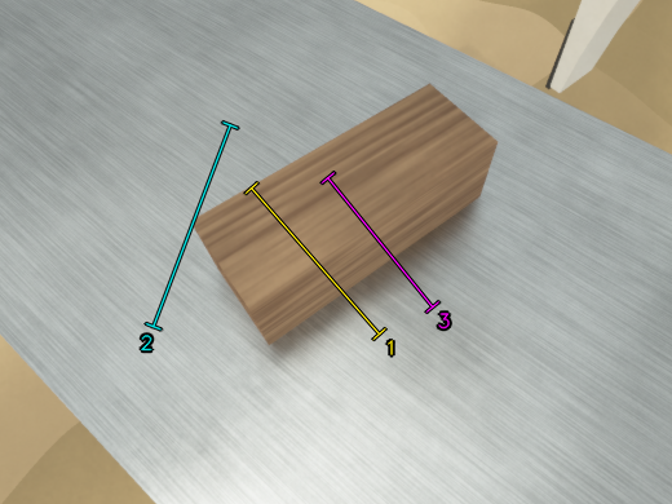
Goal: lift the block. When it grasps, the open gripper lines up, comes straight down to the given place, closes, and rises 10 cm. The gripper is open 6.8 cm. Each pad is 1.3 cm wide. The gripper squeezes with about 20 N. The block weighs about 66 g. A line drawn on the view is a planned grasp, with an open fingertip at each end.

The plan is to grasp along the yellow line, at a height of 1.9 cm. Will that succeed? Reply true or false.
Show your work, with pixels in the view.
Open fingertips: (251, 188) and (379, 334)
Way in: clear.
The fingers overlap it by 1.4 cm from their tips.
Width at the pads: 3.4 cm
Once gripped, the pads press on it head-on.
Weight: about 66 g
Center of mass: (353, 207), 2.3 cm horizontally from the middle of where it's gripped
The pads can hold that.
Answer: true
